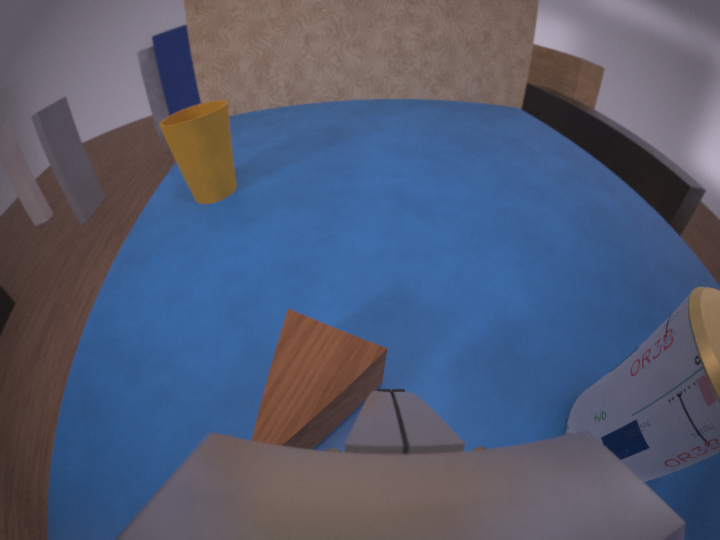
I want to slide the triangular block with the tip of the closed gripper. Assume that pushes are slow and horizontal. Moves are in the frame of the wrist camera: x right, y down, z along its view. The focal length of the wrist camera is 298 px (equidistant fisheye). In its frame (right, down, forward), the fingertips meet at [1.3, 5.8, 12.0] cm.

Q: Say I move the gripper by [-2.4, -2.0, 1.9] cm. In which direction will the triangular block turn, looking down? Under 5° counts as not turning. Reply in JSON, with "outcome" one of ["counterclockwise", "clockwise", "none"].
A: {"outcome": "counterclockwise"}

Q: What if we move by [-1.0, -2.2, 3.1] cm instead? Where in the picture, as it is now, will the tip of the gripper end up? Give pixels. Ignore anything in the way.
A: [365, 339]

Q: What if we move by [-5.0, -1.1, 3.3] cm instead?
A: [292, 357]
